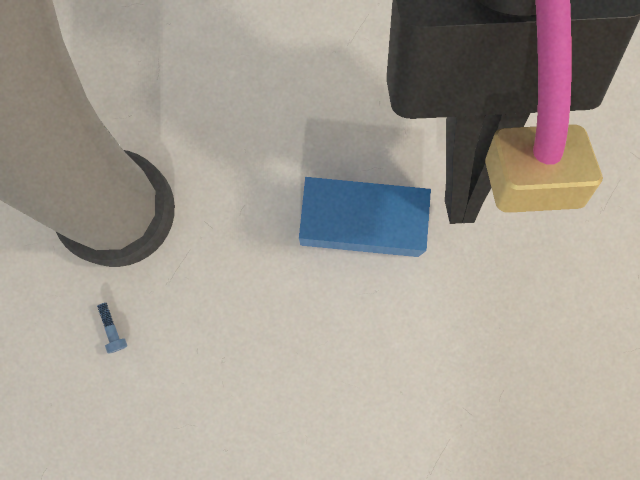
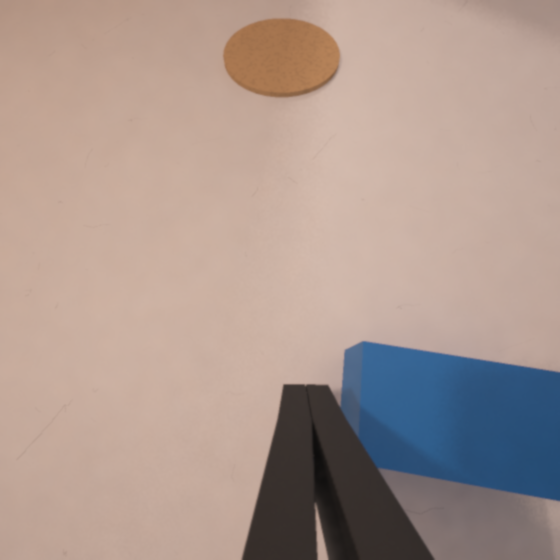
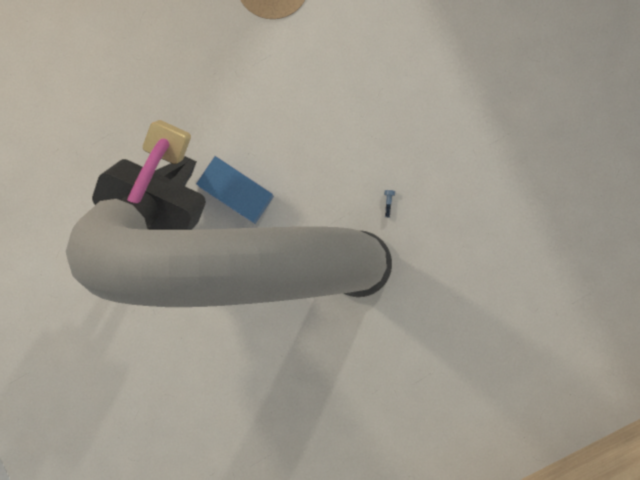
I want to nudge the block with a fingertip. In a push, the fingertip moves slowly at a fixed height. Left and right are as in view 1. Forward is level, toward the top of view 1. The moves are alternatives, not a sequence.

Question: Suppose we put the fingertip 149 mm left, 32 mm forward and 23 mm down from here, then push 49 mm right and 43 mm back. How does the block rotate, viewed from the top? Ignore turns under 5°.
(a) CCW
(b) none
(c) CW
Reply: a

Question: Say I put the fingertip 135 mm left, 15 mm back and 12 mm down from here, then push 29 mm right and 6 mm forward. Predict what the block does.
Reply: It slides along with almost no turn.

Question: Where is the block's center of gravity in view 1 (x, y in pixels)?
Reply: (363, 218)

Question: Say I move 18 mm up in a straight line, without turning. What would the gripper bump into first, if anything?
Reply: Nothing

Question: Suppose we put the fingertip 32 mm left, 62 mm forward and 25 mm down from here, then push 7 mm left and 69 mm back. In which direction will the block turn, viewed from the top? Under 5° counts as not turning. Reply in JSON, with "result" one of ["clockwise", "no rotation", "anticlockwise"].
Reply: {"result": "clockwise"}

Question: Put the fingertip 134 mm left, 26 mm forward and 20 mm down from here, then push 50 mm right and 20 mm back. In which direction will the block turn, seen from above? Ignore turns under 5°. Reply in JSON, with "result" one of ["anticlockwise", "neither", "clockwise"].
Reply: {"result": "neither"}

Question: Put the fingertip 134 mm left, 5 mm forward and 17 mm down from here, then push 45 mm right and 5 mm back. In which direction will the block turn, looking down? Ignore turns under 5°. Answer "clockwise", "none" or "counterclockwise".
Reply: none

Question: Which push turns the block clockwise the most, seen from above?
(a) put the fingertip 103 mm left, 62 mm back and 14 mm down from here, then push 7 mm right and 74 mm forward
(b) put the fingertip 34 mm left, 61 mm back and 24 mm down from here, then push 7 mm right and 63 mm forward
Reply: (a)
